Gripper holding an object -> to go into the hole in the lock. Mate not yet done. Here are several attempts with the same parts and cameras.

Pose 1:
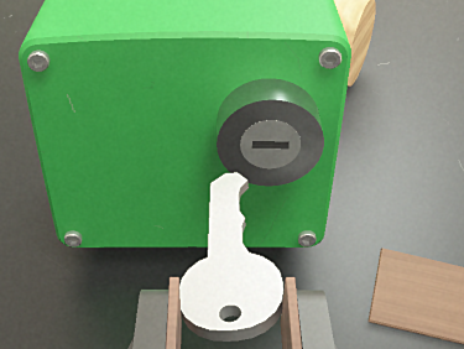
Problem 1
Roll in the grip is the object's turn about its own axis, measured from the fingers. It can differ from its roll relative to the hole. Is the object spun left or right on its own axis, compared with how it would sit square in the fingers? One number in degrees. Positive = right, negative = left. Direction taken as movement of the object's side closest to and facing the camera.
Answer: -7
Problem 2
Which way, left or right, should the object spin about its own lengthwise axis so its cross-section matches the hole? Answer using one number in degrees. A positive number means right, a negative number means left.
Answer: 7
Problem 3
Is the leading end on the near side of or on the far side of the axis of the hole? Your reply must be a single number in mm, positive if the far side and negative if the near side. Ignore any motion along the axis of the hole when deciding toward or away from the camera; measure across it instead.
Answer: -5
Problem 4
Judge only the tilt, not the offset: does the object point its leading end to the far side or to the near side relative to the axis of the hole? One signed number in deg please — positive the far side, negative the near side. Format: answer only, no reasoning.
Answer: 1
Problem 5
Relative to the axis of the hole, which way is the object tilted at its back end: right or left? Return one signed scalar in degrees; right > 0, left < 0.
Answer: -1
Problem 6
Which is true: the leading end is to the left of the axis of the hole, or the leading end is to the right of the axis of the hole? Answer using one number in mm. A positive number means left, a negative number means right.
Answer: 9
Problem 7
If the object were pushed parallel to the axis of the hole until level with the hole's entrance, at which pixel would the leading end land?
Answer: [230, 129]
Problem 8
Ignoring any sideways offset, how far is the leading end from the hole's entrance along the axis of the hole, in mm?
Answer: 18 mm

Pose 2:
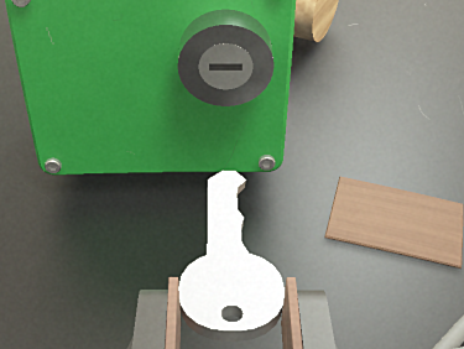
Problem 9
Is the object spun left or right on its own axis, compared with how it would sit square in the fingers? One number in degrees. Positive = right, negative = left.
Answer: 0
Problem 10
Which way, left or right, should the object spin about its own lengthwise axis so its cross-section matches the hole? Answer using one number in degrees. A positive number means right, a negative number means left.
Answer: 0
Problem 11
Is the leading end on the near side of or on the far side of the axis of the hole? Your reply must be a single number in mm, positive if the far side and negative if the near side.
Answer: 0
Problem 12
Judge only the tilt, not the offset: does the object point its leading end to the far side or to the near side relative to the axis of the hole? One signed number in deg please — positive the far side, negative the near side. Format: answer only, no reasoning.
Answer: 0
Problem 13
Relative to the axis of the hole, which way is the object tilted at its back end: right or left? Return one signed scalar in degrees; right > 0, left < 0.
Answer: 0
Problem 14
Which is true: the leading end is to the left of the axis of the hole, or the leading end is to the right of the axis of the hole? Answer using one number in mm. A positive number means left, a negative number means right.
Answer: 0
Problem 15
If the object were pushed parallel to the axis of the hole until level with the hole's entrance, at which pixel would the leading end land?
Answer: [225, 66]
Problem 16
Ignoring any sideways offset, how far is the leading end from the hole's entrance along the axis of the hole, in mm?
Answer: 48 mm

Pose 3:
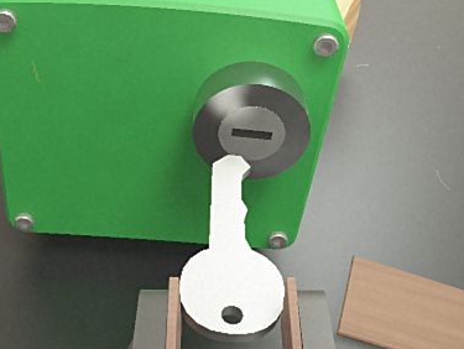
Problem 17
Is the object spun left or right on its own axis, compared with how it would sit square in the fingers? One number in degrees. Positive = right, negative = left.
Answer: 5
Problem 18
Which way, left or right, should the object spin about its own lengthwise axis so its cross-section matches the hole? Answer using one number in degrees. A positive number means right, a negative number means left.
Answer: 1
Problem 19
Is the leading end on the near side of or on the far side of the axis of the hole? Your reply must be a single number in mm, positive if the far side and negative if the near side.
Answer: 1
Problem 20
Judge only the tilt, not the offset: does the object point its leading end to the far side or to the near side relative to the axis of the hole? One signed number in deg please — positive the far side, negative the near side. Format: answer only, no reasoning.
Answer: -7
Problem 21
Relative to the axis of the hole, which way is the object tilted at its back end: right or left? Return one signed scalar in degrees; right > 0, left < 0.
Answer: -2
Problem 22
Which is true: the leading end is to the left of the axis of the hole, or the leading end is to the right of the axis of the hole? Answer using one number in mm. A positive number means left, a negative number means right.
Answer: 4
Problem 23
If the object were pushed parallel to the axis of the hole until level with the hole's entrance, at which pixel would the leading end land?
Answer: [232, 137]
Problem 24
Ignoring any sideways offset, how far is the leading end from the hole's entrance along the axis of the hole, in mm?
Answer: 8 mm

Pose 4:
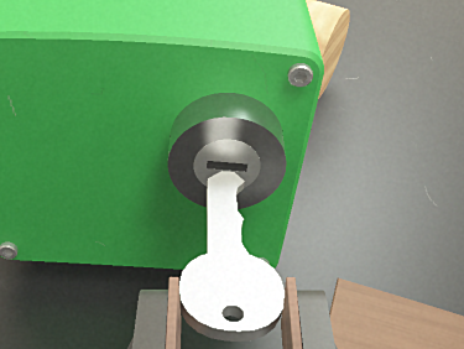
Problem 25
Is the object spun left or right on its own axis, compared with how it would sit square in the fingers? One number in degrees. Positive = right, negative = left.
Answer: 6
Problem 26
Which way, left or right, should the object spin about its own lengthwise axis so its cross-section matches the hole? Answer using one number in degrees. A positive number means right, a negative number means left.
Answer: 0
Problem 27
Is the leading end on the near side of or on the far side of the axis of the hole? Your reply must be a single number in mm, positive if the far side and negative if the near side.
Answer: 0
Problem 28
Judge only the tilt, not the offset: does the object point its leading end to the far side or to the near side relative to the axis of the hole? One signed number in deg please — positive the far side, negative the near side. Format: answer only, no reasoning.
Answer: 0
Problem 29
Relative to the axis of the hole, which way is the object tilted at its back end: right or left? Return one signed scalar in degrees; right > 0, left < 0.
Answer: 0
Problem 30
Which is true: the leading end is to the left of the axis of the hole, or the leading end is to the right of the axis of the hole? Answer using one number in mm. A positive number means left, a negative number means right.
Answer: 0
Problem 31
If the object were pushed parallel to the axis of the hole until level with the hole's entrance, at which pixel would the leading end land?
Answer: [227, 166]
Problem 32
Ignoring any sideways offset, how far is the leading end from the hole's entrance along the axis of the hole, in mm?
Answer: 3 mm

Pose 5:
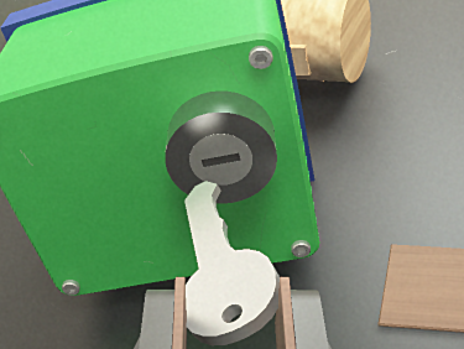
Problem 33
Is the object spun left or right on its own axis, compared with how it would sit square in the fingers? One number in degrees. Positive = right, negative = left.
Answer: -26
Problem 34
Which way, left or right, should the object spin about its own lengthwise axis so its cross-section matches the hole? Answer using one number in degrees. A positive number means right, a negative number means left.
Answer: 13
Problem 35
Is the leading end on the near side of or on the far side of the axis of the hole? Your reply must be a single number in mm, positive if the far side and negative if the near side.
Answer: -1
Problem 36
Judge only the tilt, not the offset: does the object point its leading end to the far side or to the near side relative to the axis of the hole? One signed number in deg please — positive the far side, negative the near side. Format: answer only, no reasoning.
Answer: 2
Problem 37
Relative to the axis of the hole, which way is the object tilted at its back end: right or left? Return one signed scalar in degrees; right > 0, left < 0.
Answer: 10
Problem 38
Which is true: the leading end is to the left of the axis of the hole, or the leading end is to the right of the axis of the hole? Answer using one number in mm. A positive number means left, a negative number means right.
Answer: 4
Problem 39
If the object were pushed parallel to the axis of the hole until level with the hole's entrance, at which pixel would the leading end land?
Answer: [203, 156]
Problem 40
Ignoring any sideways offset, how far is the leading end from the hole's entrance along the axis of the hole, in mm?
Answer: 12 mm

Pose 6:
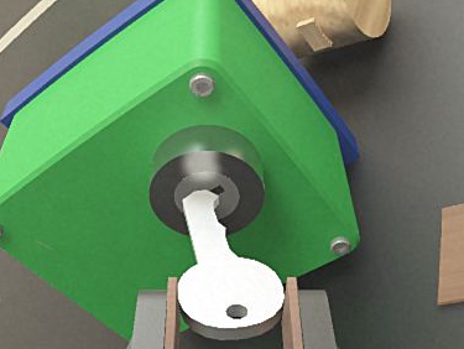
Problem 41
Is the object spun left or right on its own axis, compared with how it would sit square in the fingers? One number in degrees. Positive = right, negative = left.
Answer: -1
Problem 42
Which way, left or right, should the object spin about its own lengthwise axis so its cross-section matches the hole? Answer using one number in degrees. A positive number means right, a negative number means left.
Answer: -37
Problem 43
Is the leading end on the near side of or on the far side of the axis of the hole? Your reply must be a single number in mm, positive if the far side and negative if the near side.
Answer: -3
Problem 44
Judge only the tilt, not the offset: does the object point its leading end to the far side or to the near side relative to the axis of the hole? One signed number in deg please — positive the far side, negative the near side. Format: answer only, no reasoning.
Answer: 8
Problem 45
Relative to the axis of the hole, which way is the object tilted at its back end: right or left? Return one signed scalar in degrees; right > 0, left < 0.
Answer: 10
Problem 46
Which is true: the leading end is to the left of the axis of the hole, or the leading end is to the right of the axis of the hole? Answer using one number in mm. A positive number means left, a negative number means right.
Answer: 1
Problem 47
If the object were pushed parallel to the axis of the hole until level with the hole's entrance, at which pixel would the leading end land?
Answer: [200, 187]
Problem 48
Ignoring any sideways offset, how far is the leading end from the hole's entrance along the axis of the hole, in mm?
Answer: 2 mm

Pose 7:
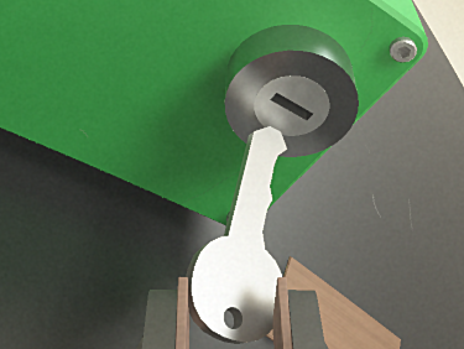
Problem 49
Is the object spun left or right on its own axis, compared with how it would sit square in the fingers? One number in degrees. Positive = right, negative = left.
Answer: 29
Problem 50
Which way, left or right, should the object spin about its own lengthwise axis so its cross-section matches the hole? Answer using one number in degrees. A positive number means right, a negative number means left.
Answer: 0
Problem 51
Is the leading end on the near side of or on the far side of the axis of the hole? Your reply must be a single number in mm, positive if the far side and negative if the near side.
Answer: 5
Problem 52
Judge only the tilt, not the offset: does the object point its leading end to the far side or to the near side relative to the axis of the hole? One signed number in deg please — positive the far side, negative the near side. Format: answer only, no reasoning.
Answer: -18
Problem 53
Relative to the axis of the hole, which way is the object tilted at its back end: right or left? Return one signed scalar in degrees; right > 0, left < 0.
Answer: -13
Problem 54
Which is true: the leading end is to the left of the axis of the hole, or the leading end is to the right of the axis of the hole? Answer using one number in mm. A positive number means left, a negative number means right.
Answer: 4
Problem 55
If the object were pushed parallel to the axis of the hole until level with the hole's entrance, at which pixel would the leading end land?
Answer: [272, 129]
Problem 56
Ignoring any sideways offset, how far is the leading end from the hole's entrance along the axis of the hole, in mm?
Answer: 1 mm

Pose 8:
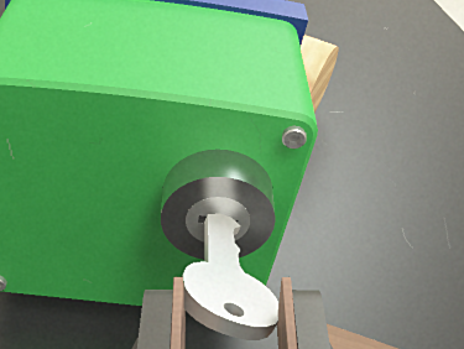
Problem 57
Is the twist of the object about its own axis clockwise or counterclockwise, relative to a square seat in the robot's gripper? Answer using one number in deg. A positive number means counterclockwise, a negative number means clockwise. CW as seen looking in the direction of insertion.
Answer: -22
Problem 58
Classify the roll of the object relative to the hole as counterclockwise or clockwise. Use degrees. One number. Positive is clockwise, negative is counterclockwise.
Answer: 12
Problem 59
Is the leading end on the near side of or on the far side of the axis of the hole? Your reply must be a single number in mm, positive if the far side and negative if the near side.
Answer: -1
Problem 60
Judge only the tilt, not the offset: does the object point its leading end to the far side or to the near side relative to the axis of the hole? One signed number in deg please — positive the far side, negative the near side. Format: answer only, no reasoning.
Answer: 18
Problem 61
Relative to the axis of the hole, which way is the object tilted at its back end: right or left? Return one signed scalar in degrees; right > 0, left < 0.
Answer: 1
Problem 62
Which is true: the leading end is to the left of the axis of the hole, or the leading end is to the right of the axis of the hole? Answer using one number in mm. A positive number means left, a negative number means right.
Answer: -1
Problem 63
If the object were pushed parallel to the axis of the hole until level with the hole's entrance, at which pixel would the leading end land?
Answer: [224, 217]
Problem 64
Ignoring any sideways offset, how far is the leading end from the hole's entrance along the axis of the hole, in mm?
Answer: 1 mm
